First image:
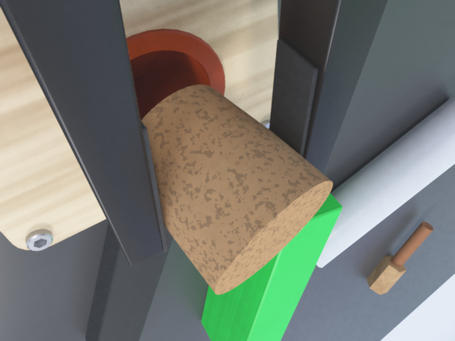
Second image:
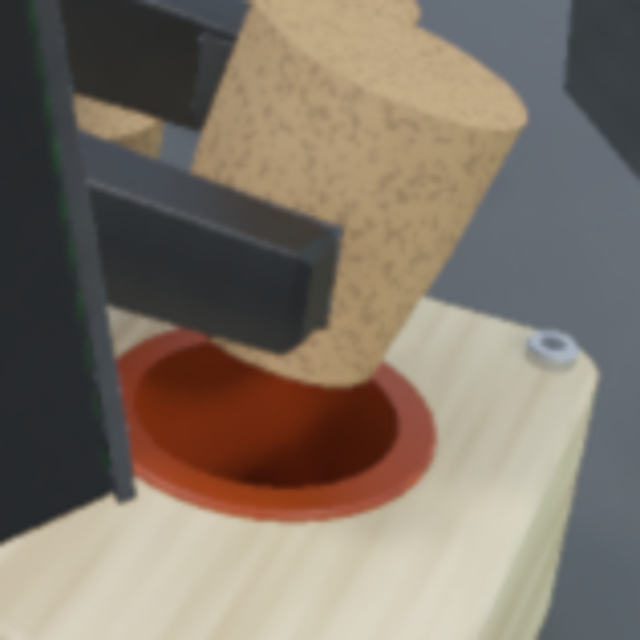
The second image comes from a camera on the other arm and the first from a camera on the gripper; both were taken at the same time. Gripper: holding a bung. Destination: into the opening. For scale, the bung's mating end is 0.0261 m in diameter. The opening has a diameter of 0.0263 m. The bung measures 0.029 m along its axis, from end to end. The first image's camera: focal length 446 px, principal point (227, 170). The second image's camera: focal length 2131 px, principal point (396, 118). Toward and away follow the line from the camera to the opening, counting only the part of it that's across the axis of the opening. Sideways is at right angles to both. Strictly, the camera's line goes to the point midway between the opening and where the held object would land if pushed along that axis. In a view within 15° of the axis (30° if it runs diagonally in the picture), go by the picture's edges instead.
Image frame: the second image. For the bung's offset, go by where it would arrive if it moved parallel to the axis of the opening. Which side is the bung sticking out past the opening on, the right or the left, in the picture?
left

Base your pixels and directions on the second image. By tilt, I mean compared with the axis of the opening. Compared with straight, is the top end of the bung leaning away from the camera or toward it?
Away

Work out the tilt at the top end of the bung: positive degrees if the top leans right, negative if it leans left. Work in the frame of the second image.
+16°

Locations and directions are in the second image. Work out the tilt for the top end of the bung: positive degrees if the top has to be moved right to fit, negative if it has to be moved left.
-16°

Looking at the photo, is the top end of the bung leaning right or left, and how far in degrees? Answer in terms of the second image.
Right, 16°
